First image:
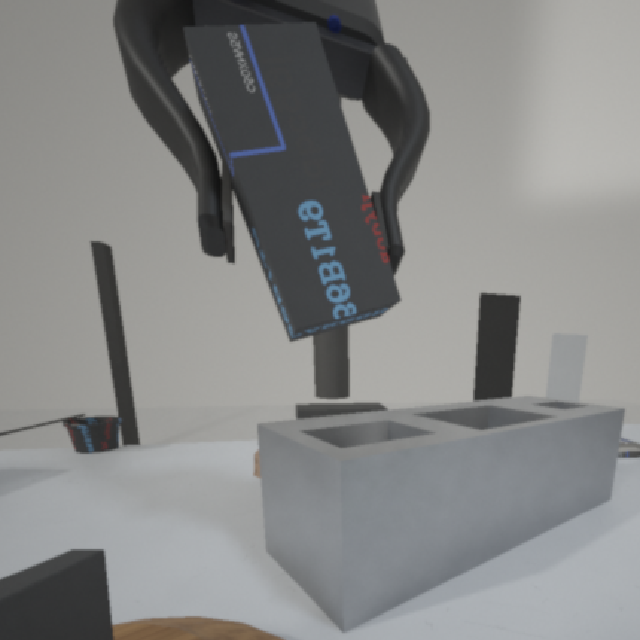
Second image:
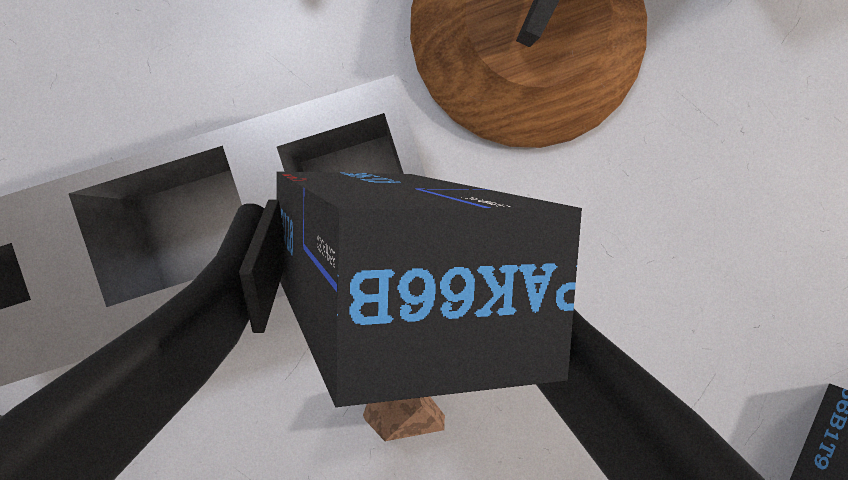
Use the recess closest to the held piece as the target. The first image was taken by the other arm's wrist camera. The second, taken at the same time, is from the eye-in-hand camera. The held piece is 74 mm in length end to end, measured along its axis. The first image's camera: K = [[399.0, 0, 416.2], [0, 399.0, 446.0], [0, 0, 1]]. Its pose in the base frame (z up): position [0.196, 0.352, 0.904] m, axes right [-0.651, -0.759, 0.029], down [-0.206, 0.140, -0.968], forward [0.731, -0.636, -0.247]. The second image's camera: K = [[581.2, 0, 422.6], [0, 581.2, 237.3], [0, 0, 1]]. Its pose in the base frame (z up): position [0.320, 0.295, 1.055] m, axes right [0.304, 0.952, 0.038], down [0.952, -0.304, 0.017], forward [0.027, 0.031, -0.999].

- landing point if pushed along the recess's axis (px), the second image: [356, 223]
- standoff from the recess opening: 33 mm
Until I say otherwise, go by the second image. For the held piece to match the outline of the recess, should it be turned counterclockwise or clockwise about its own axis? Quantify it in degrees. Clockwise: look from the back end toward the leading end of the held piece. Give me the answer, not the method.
18.3° counterclockwise
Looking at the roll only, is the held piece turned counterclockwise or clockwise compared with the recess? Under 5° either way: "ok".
clockwise
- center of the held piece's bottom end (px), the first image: [343, 322]
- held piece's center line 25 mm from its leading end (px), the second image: [370, 239]
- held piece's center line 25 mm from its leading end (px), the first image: [315, 242]
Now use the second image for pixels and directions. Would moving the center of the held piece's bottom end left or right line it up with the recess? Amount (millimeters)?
4 mm left
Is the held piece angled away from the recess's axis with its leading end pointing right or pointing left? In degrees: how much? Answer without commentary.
17.3° left
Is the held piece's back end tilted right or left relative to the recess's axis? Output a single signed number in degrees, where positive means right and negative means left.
+17.3
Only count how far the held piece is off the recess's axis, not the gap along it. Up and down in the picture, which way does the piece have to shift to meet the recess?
Up
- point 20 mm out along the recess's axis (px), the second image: [336, 162]
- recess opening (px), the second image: [343, 170]
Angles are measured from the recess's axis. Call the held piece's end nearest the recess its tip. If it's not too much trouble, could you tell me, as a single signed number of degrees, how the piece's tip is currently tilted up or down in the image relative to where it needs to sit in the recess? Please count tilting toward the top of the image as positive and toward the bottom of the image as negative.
+8.6°
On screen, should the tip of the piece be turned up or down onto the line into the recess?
down
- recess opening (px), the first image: [368, 431]
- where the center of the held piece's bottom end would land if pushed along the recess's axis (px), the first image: [344, 422]
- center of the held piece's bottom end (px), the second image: [345, 222]
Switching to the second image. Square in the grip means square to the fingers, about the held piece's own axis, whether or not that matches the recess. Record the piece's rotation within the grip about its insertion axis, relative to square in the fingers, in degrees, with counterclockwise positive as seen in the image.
-1.7°
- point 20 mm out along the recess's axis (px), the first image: [368, 366]
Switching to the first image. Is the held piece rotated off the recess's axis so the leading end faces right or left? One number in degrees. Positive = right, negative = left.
+18.9
